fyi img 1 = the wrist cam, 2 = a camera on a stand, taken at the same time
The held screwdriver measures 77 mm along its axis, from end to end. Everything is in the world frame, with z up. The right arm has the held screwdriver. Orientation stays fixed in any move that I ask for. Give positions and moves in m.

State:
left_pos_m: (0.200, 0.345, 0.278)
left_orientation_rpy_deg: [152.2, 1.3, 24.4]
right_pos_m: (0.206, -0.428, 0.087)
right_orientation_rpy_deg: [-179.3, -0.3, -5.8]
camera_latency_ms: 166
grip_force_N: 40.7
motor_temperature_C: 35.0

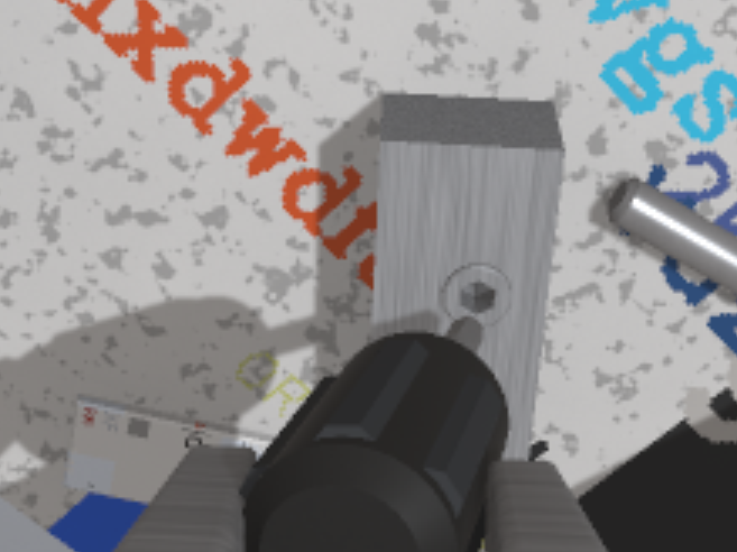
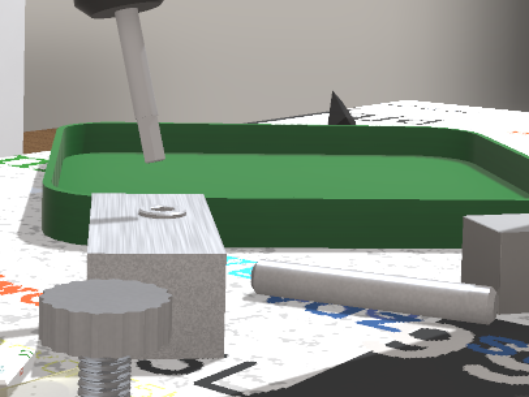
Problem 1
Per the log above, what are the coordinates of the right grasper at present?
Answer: (0.206, -0.428, 0.087)
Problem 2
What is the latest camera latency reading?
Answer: 166 ms
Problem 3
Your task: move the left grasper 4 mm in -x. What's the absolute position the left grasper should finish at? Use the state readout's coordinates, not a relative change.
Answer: (0.196, 0.345, 0.278)
